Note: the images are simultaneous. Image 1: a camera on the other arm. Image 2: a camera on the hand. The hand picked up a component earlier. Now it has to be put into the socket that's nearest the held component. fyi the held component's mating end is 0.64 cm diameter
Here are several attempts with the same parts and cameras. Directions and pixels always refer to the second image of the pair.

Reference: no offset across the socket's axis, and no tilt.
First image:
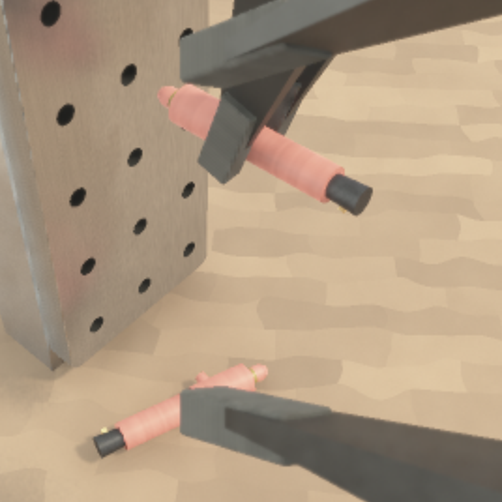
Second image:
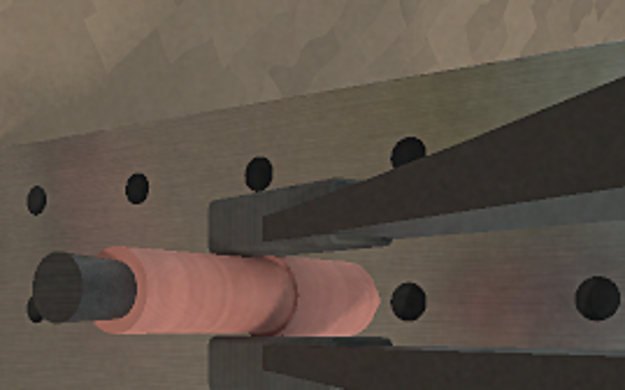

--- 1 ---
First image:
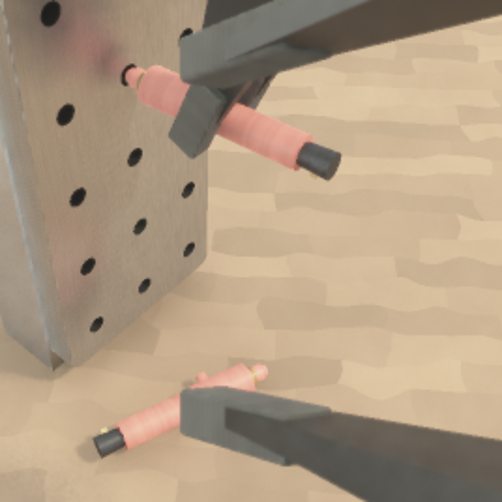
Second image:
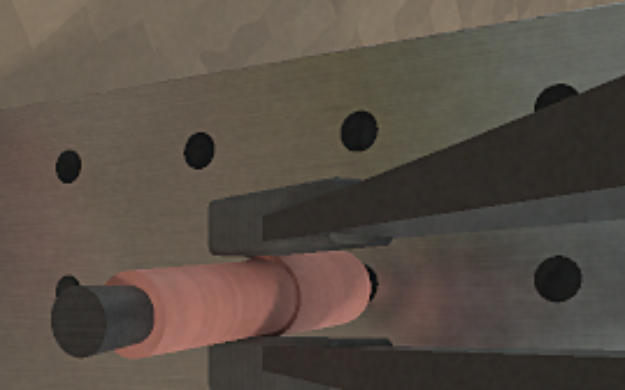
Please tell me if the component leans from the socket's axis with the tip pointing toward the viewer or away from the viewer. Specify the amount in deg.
0°
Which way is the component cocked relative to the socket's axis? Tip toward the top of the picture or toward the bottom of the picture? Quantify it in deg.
up, 5°
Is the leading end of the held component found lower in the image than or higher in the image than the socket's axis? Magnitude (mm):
0.0 mm
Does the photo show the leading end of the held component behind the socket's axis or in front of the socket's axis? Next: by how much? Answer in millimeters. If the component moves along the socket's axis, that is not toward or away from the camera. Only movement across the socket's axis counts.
in front, 0.1 mm
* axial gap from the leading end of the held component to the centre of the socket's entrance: 0.3 mm

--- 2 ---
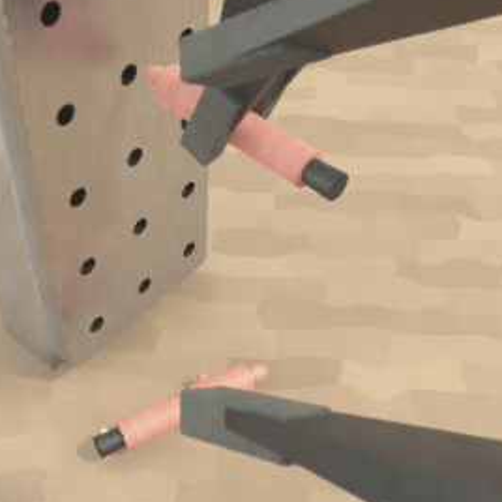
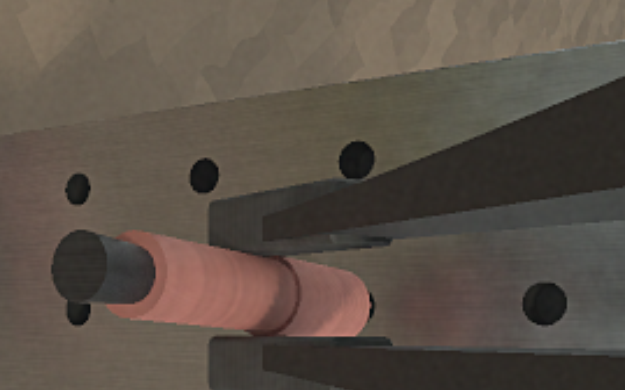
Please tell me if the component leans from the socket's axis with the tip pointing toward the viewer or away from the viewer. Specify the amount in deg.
toward, 1°
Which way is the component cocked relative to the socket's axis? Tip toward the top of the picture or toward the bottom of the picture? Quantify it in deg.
down, 3°
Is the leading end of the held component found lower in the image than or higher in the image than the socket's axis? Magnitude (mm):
lower, 0.6 mm
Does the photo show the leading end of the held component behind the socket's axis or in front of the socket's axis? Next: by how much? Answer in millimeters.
in front, 4.3 mm
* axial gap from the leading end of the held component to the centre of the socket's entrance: 8.3 mm

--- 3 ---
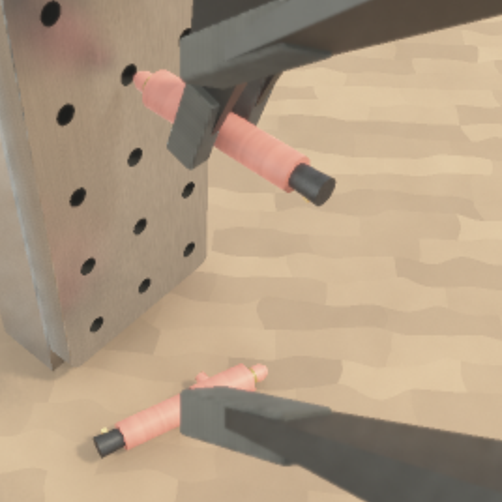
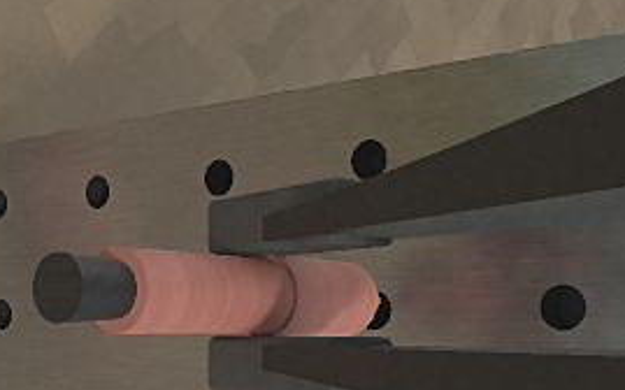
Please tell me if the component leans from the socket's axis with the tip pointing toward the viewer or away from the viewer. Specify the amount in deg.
0°
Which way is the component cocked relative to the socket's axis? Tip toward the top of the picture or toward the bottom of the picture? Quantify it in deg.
down, 3°
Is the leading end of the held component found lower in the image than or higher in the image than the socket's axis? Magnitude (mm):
higher, 1.7 mm
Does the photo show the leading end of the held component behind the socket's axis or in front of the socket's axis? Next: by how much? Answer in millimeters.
in front, 2.9 mm
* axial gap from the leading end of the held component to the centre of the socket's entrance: 6.1 mm

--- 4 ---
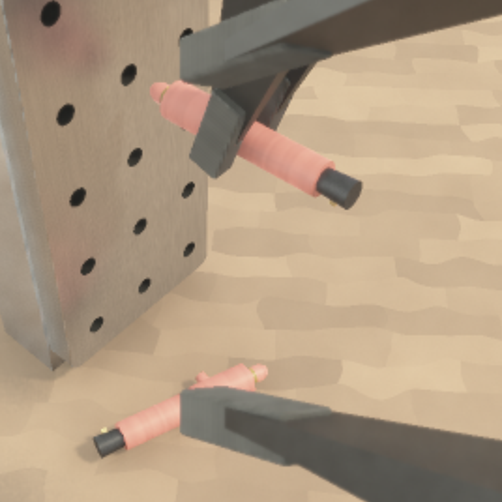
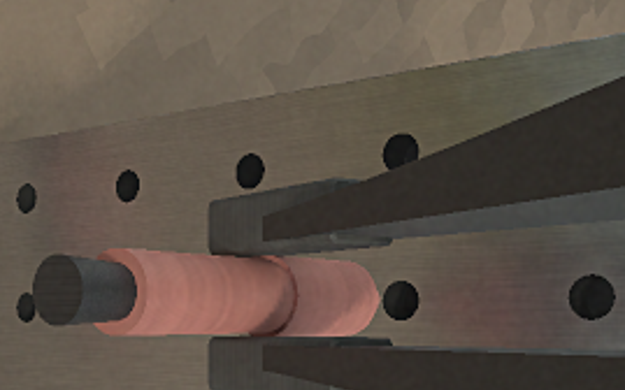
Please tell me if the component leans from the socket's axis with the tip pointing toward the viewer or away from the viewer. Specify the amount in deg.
0°
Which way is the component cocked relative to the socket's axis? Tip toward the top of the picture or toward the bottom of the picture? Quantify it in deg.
0°
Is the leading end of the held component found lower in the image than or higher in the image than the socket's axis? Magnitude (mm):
0.0 mm
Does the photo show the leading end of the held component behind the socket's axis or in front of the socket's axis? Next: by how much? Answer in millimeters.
behind, 0.2 mm
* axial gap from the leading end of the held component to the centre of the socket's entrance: 10.9 mm
